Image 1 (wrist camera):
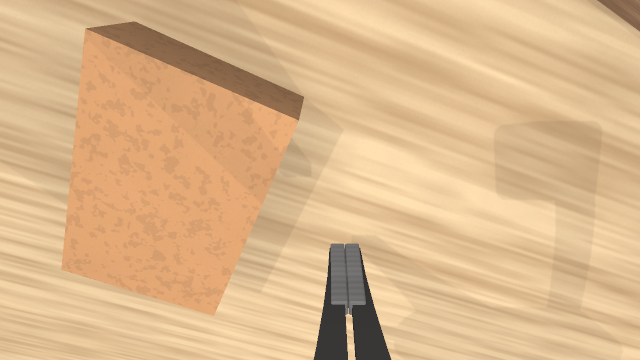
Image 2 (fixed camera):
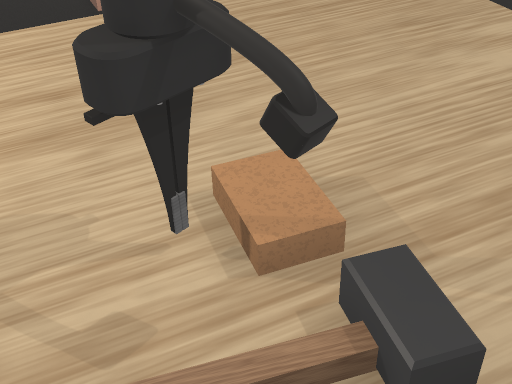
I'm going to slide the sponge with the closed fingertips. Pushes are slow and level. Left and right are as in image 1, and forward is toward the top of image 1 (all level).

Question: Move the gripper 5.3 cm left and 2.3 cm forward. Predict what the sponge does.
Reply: It slides along with almost no turn.

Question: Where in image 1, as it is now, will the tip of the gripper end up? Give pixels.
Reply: (221, 205)

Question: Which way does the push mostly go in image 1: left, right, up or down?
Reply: left

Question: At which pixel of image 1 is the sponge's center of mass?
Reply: (178, 186)

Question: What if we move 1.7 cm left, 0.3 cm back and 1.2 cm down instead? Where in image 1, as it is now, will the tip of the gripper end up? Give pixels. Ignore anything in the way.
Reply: (307, 236)

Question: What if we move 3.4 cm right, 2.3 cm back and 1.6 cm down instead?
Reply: (406, 264)

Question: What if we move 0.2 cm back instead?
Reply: (344, 252)

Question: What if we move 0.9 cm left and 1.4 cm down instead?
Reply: (325, 229)

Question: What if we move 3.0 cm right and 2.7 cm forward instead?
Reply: (418, 200)
